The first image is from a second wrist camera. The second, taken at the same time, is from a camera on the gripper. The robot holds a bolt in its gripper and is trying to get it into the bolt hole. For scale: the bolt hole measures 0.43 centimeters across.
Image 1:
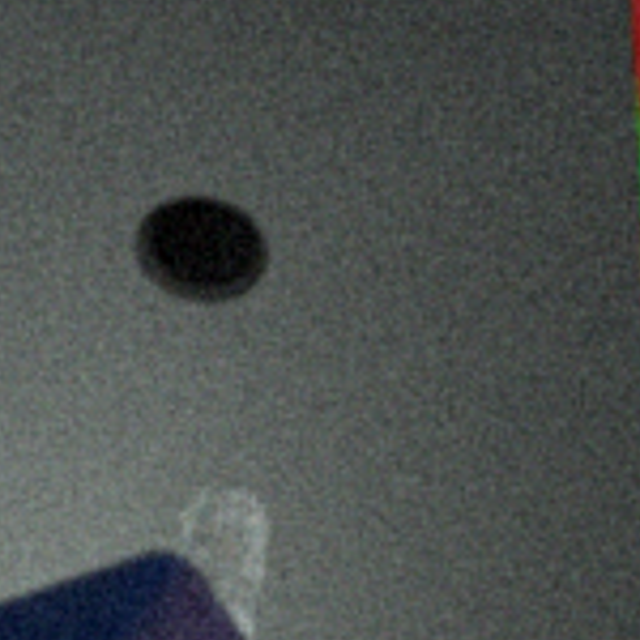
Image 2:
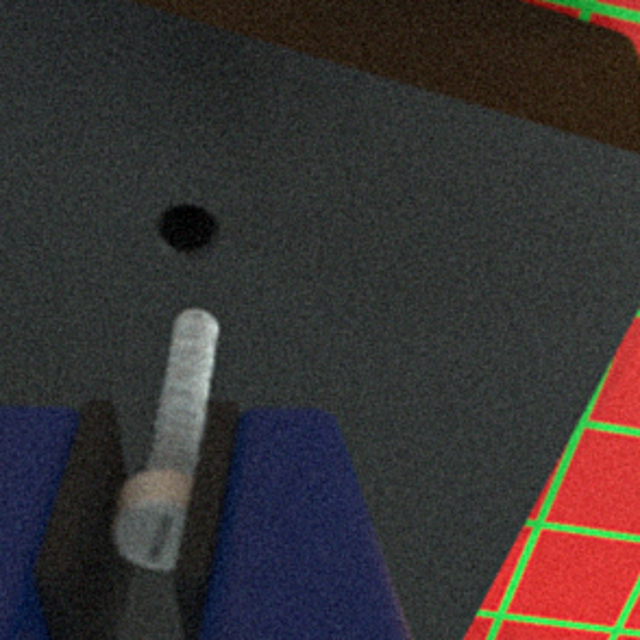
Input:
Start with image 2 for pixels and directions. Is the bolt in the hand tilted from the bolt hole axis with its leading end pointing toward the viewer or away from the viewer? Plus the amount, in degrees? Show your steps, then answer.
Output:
Leading end at [196, 325]
20 mm back along its center line: [163, 519]
If it were straight, that would be at [189, 518]
The difference has a component of 2.8 px away from the viewer
At about 12.42 px/mm, that's 2.8 / 12.42 = 0.2 mm
Its rear end leans asin(0.2 / 20) = 1° that way, so its leading end points toward the viewer
=> 1° toward

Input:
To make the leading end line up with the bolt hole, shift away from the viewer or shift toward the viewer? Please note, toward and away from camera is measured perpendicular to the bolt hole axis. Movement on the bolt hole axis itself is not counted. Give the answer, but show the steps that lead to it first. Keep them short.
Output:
Image 2: leading end at [196, 325], bolt hole at [186, 231]
Image 1: leading end at [227, 520], bolt hole at [201, 250]
Let g be the gap along the axis, d the offset away from image 2's camera, and s the offset to the right in image 2
s ≈ 1.0 mm
In image 2 it looks 6.4 mm out along the axis: 0.53 g + 0.85 d - 0.01 s = 6.4
In image 1 it looks 2.0 mm across the axis (right is positive): -0.89 d + 0.45 s = 2.0
Solving: g = 14.9 mm, d = -1.7 mm
=> away

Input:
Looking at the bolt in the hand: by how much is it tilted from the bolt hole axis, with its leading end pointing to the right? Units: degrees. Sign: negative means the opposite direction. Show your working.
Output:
Leading end at [196, 325]
20 mm back along its center line: [163, 519]
If it were straight, that would be at [189, 518]
The difference has a component of 25.6 px to the left
At about 16.99 px/mm, that's 25.6 / 16.99 = 1.5 mm
Its rear end leans asin(1.5 / 20) = 4° that way, so its leading end points to the right
=> 4

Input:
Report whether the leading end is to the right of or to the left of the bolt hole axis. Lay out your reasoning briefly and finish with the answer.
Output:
Leading end at [196, 325], bolt hole at [186, 231]
Gap along the axis ≈ 15.1 mm
Pushed straight in, it lands at [200, 212]
Its miss has a component of 13.2 px to the right
Scale that way ≈ 13.13 px/mm
Offset = 13.2 / 13.13 = 1.0 mm
=> right
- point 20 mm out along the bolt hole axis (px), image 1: [157, 604]
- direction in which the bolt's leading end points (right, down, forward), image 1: [-0.01, -0.68, 0.73]
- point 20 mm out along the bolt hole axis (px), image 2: [178, 387]
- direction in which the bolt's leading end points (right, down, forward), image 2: [-0.03, -0.65, 0.76]
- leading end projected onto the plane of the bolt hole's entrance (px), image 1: [254, 260]

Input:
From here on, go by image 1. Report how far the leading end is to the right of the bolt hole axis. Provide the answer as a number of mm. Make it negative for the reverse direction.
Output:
2.0

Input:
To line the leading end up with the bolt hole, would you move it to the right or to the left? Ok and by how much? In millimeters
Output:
2.0 mm left

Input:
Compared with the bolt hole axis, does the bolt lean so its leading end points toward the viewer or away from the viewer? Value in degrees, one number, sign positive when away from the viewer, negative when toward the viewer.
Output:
4

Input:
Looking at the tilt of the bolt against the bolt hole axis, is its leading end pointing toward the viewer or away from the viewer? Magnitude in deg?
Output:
4° away
